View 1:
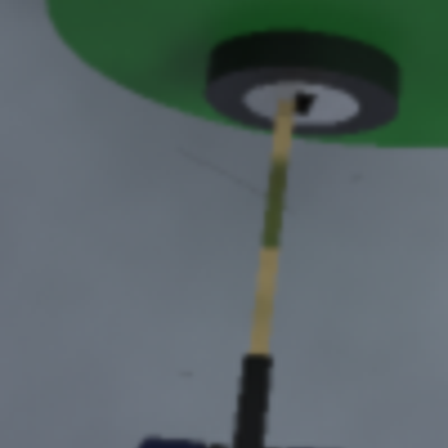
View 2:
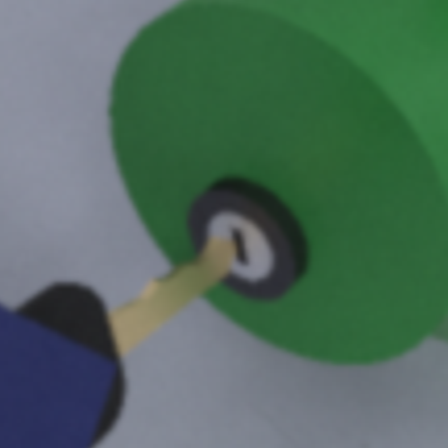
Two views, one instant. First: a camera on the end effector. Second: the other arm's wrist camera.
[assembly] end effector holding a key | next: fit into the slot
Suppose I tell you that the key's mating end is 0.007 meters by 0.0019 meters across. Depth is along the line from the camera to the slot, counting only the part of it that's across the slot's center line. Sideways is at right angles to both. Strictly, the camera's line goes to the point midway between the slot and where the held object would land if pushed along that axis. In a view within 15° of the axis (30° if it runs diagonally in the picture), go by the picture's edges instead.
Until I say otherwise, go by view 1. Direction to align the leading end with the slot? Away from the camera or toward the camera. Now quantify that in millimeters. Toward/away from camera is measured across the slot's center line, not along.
0 mm

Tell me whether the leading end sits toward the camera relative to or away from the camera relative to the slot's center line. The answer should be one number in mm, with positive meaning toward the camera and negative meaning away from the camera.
0
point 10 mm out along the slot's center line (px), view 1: (295, 188)
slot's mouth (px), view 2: (240, 246)
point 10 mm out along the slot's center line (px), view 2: (204, 279)

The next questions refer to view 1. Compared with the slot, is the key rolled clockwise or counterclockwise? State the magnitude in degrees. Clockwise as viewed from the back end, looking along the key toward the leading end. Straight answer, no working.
counterclockwise, 7 deg

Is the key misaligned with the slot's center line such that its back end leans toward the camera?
yes
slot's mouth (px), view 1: (301, 104)
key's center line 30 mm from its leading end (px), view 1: (257, 364)
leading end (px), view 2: (230, 245)
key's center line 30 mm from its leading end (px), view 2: (111, 337)
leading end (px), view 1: (286, 104)
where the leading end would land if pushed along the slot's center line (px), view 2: (231, 244)
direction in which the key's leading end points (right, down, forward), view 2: [0.59, -0.41, 0.70]
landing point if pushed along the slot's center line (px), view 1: (286, 102)

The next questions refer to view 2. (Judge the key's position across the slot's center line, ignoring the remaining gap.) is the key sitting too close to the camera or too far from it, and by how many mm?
too far from the camera, 1 mm
